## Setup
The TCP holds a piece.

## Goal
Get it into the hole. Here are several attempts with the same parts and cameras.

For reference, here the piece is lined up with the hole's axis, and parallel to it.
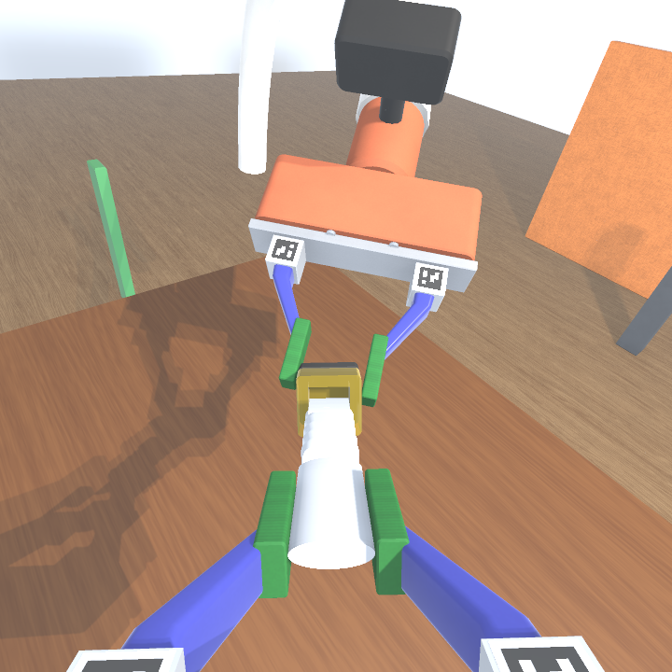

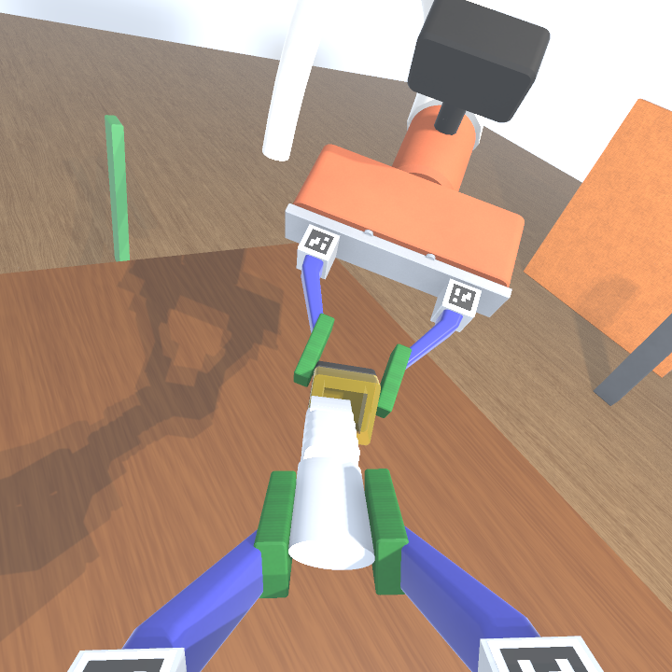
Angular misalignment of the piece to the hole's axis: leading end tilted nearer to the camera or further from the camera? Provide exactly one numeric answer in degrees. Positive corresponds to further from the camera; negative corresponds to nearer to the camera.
0
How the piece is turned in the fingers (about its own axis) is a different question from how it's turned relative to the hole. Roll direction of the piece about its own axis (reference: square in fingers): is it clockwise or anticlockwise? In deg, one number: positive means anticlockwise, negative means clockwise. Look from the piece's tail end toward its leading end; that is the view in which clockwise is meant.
-9
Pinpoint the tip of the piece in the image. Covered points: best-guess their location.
(328, 415)
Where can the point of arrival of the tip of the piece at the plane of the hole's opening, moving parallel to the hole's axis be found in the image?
(328, 413)

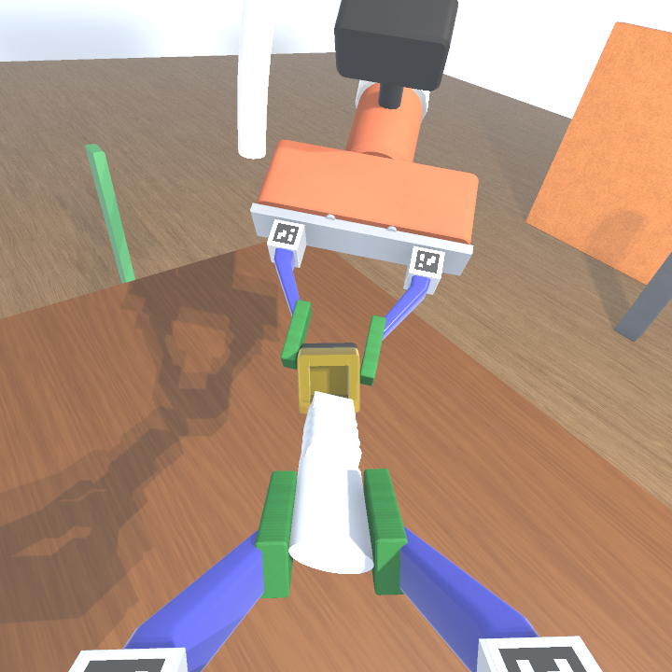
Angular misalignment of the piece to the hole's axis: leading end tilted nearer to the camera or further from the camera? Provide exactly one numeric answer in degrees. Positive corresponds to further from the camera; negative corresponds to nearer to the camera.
0
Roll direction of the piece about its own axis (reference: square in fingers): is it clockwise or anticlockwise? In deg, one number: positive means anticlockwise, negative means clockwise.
-15
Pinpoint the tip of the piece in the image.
(329, 412)
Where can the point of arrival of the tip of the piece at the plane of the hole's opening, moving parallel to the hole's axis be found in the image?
(329, 394)

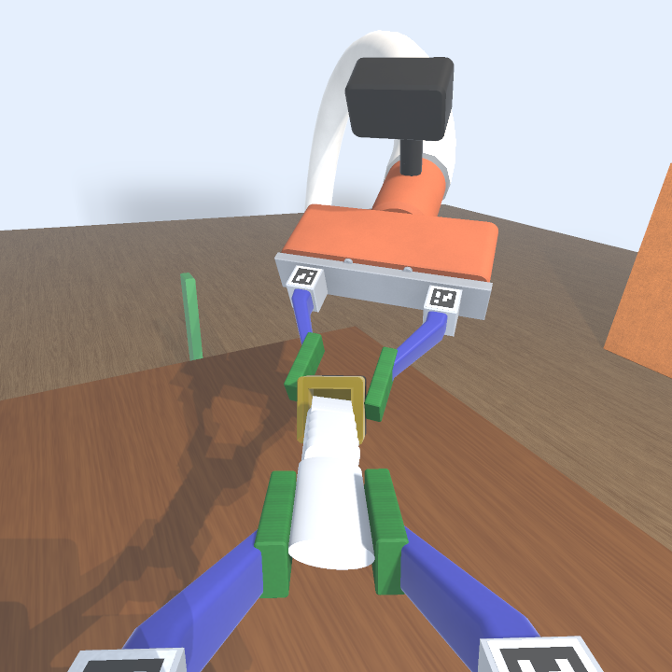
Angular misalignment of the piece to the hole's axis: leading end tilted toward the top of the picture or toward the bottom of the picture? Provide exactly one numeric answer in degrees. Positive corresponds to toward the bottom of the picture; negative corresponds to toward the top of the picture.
-15
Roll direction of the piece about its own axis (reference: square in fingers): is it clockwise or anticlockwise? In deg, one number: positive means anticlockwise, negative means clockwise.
-9
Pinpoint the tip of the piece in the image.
(329, 415)
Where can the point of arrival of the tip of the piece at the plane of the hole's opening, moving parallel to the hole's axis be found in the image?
(330, 414)

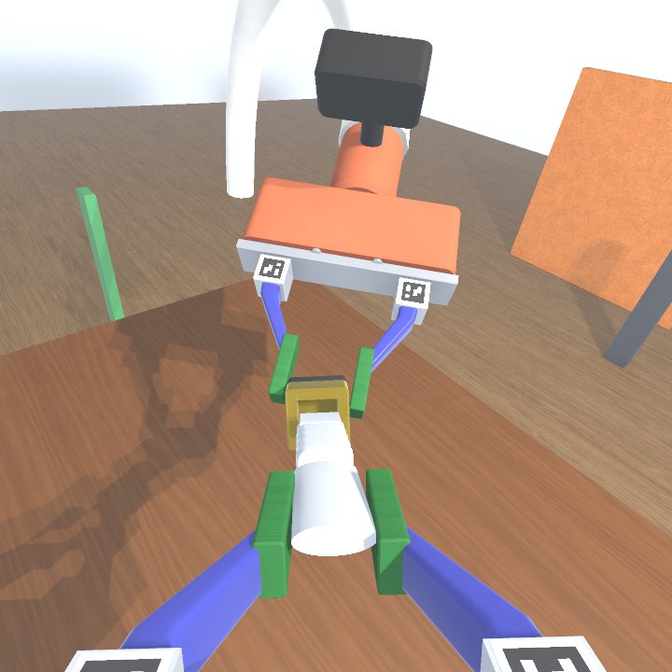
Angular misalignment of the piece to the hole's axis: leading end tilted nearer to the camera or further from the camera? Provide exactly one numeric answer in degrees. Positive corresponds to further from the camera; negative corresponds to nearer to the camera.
4
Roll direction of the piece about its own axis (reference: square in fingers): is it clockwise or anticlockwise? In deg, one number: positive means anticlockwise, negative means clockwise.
0
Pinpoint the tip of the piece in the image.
(319, 430)
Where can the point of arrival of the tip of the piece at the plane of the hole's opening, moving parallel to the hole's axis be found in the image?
(319, 420)

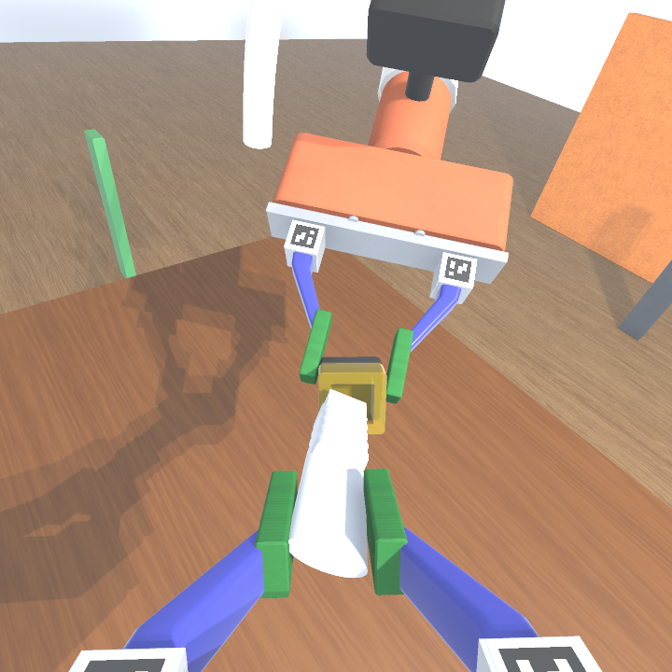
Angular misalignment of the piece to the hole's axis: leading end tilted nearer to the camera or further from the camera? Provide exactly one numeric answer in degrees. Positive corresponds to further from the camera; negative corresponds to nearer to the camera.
2
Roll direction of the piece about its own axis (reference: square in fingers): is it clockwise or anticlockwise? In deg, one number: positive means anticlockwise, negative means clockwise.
-23
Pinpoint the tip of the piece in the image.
(341, 411)
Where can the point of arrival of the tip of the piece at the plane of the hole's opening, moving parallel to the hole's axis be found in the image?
(340, 408)

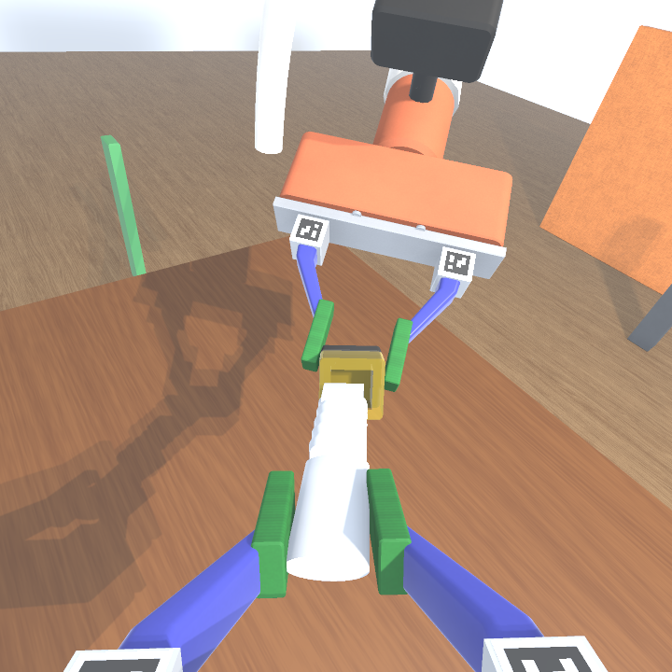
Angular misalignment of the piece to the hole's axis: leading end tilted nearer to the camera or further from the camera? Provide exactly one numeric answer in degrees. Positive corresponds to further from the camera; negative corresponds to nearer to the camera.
-6
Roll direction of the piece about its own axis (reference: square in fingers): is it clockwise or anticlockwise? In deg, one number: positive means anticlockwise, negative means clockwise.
0
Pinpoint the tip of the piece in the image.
(344, 400)
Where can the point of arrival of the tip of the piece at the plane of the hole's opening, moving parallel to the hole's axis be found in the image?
(343, 390)
